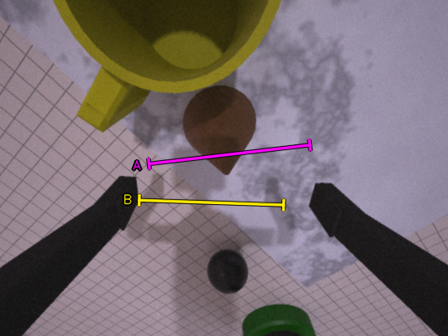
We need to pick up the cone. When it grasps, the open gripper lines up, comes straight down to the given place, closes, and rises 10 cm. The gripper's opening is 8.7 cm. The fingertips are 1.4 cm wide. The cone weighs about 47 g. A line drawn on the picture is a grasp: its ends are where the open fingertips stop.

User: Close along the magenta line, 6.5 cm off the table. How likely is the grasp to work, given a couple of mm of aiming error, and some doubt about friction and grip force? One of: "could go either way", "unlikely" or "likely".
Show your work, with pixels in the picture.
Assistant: Open fingertips: (148, 163) and (309, 145)
Way in: clear.
The fingers overlap it by 2.0 cm from their tips.
Width at the pads: 1.5 cm
Once gripped, the pads press on it about 20° from head-on.
Weight: about 47 g
Center of mass: (220, 132), 0.0 cm horizontally from the middle of where it's gripped
The pads can hold that.
Answer: likely
